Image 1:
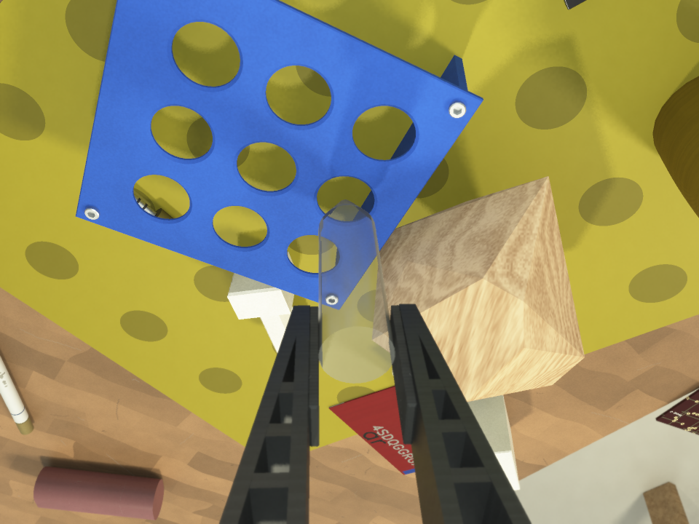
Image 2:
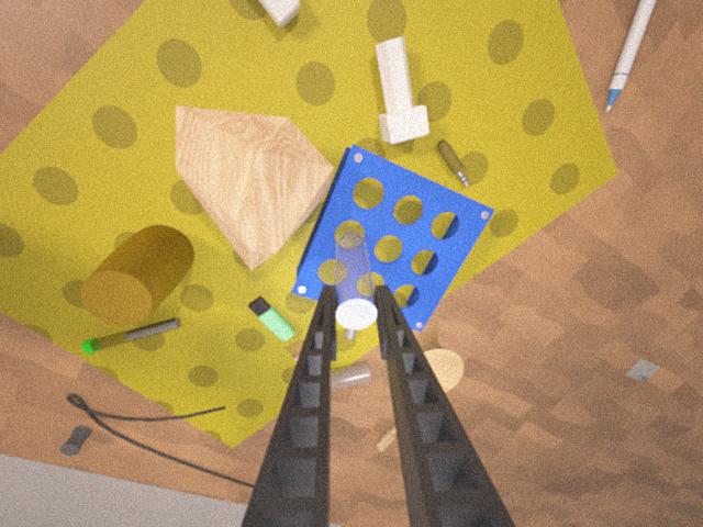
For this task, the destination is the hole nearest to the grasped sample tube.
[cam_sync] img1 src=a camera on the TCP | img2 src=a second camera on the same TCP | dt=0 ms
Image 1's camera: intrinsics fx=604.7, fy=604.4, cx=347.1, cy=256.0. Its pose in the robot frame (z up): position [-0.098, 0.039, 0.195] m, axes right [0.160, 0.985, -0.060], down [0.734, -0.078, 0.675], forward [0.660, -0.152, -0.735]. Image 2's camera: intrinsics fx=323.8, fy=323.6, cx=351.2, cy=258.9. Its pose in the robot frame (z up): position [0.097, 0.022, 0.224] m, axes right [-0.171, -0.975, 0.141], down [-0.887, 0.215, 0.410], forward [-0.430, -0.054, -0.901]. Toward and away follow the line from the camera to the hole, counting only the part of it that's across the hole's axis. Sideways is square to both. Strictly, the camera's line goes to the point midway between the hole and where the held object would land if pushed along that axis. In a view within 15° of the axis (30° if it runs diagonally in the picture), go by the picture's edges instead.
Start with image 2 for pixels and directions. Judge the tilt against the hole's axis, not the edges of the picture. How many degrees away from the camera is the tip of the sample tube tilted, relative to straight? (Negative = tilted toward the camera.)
-7°

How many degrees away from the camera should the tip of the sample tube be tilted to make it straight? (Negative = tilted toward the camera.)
7°

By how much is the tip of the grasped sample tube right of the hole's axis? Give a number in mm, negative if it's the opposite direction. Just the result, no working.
0.4
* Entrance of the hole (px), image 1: (345, 201)
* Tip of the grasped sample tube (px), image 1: (345, 205)
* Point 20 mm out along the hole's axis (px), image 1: (341, 240)
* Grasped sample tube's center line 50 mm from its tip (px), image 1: (352, 295)
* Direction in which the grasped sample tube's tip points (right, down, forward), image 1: [-0.04, -0.55, 0.83]
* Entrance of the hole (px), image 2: (350, 235)
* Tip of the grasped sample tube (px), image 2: (350, 233)
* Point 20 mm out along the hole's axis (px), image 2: (354, 247)
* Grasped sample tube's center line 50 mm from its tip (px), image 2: (354, 282)
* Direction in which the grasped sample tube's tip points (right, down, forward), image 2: [-0.04, -0.55, 0.83]
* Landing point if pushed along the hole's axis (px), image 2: (350, 233)
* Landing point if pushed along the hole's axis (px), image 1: (345, 204)

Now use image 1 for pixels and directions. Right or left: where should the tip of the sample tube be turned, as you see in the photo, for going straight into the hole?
right

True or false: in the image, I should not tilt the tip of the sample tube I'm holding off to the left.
True
